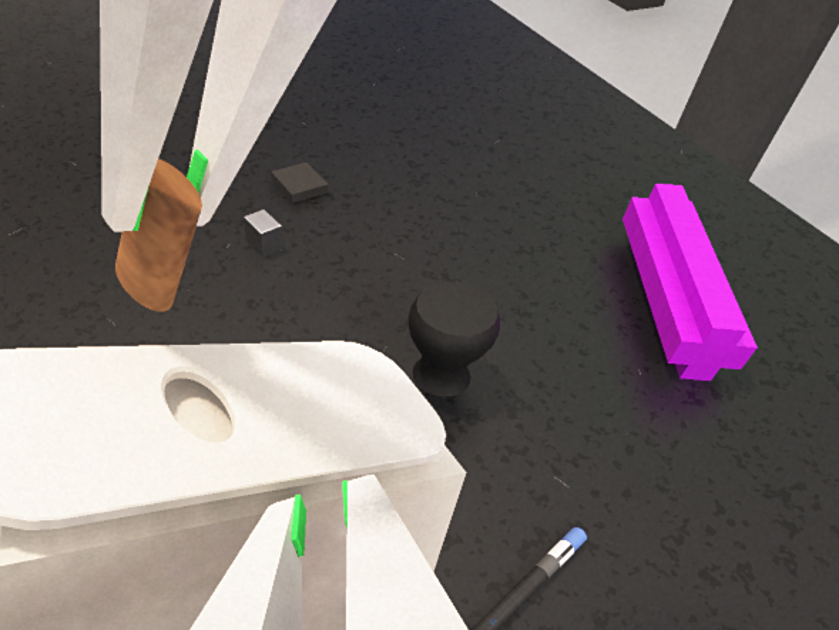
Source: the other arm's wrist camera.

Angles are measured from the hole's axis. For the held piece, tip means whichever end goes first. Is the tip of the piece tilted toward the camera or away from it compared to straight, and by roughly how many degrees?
Away from the camera, 10.1°
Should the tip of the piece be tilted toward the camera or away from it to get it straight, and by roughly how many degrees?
Toward the camera, 10.1°
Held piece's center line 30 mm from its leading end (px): [166, 196]
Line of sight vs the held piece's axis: 48.2°
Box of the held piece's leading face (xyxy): [115, 255, 173, 311]
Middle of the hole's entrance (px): [200, 402]
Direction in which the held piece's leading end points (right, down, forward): [-0.38, 0.59, 0.71]
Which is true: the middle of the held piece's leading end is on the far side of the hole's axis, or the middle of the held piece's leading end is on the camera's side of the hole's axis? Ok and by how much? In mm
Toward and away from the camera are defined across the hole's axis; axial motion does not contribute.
Far side, 39.1 mm
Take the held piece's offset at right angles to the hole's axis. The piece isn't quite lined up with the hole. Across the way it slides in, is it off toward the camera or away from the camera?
away
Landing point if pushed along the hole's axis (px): [141, 296]
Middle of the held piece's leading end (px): [144, 282]
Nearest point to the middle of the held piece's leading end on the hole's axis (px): [205, 388]
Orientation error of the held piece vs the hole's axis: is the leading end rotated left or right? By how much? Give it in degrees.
Left, 1.7°
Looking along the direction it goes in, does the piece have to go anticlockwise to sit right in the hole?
No
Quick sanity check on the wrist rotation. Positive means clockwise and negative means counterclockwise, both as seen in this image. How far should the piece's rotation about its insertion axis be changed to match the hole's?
13.6°
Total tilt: 10.2°
